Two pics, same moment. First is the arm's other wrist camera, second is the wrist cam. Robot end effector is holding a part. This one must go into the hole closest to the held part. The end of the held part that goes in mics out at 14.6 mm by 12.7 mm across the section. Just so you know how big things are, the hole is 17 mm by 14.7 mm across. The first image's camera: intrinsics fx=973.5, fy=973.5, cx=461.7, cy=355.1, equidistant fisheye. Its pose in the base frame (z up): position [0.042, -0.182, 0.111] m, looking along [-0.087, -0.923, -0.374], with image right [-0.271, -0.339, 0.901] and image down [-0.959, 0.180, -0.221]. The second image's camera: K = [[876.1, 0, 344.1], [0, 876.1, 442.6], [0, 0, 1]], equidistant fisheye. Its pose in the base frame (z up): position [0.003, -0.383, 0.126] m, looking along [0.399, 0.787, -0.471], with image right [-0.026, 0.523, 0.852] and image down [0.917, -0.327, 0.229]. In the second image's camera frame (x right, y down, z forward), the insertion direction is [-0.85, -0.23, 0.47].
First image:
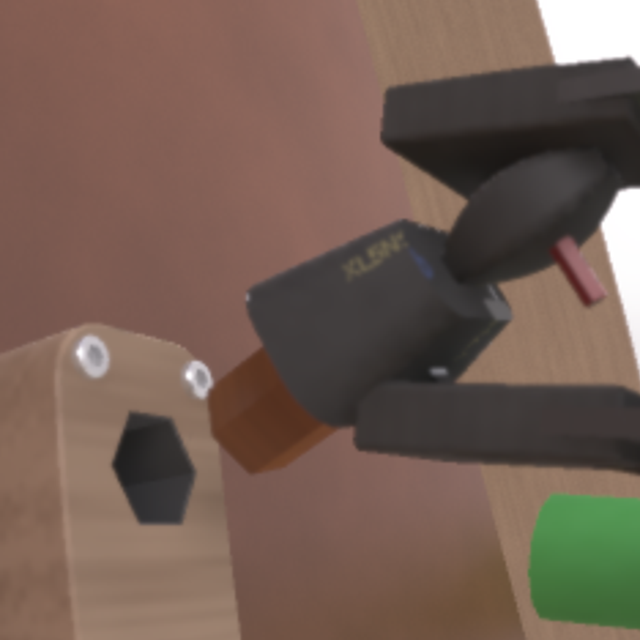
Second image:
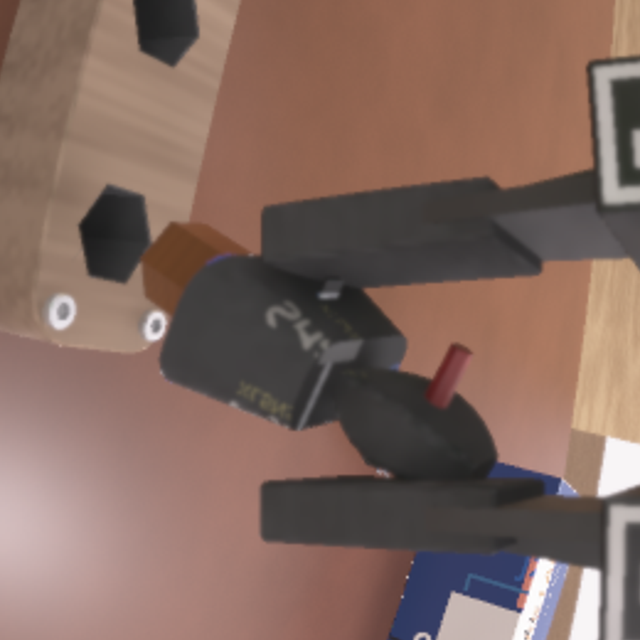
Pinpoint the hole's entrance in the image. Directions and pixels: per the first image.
[155, 469]

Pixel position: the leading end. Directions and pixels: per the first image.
[242, 432]

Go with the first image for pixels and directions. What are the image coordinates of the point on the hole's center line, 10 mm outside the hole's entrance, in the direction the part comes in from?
[211, 457]

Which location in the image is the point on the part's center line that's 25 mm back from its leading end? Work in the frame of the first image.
[386, 325]

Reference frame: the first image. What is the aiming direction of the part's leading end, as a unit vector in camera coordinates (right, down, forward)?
[-0.78, 0.54, 0.30]

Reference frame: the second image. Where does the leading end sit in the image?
[172, 258]

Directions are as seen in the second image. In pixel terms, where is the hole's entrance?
[116, 234]

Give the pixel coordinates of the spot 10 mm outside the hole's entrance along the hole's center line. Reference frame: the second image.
[160, 240]

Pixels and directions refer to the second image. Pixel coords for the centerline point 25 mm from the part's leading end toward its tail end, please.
[290, 338]

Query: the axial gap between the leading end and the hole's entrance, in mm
14.5

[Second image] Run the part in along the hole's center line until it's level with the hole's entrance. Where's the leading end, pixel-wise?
[107, 249]

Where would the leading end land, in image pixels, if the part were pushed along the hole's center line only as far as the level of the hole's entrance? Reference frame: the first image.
[160, 450]

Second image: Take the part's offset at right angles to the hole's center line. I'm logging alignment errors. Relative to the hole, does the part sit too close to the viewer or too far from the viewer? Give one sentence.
It sits too close to the viewer.

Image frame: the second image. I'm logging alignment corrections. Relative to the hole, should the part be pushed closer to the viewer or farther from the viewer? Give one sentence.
It should be pushed farther from the viewer.

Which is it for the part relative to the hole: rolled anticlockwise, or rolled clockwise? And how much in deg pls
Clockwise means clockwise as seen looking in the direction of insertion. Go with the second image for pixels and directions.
10° anticlockwise

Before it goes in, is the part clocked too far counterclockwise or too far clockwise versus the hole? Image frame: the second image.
counterclockwise

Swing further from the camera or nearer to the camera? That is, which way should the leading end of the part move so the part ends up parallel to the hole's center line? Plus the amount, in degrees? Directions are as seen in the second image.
0°

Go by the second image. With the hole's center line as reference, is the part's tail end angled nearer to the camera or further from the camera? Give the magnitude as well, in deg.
0°

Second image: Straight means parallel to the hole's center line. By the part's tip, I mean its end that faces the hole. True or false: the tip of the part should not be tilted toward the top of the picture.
True

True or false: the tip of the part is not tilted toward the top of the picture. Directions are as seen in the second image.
False

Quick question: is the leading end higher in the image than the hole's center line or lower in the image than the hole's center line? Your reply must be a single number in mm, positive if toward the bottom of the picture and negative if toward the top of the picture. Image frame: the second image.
2.6

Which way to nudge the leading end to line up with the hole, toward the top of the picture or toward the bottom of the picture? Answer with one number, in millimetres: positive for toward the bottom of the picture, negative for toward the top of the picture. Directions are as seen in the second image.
-2.6

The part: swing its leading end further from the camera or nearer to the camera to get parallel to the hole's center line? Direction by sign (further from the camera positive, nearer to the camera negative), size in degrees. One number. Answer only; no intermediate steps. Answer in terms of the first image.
2

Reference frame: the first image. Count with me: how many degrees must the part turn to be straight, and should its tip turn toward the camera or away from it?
2 degrees, away from the camera.

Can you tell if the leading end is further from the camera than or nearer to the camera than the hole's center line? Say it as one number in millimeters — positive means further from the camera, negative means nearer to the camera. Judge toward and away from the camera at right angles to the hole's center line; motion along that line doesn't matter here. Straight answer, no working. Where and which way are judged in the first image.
1.9

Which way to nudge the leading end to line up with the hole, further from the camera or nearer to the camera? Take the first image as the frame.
Nearer
